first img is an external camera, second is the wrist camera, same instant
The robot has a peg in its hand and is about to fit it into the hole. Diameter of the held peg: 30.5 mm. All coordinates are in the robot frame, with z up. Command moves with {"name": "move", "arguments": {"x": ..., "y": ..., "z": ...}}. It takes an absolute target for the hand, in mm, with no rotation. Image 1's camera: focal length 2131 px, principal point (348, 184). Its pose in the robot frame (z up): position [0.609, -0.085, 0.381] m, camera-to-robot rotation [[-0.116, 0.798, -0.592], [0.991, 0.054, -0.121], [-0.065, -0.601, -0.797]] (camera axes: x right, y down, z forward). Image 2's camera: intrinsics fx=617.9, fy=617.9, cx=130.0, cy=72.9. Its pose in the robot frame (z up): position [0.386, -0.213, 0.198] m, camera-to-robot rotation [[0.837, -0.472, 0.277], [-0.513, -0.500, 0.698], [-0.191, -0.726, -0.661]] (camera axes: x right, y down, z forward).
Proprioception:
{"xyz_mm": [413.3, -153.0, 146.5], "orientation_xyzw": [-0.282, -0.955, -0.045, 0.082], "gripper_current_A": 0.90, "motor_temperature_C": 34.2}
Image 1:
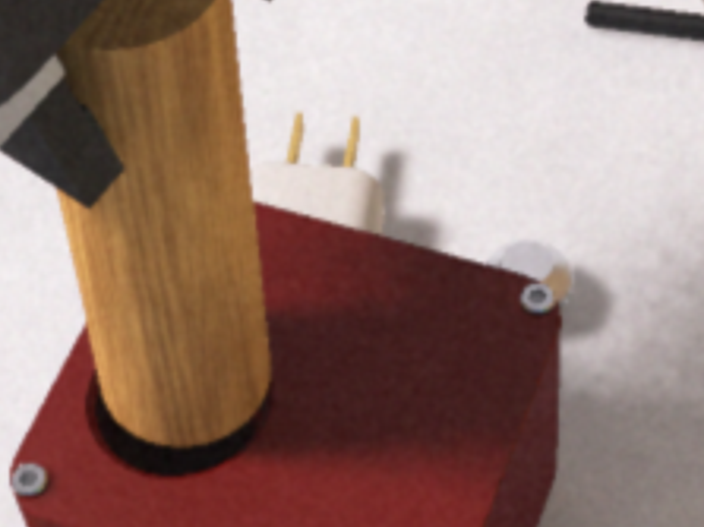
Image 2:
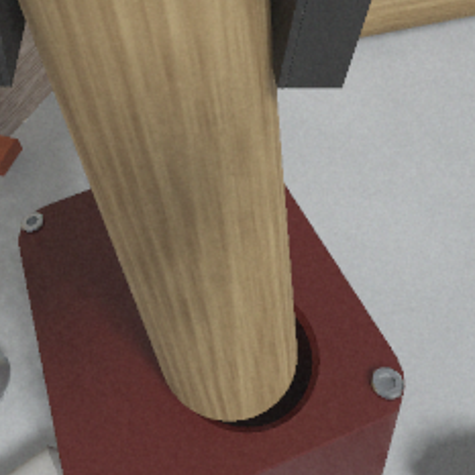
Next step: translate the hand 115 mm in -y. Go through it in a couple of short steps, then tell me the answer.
Now at [413.3, -153.0, 146.5]
Move by [0.0, -115.0, 0.0]
x: 413.3 + 0.0 = 413.3
y: -153.0 - 115.0 = -268.0
z: 146.5 + 0.0 = 146.5
Final answer: {"name": "move", "arguments": {"x": 413.3, "y": -268.0, "z": 146.5}}

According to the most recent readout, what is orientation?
[-0.282, -0.955, -0.045, 0.082]

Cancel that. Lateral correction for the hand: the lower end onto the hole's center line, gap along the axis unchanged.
{"name": "move", "arguments": {"x": 416.4, "y": -154.1, "z": 146.5}}
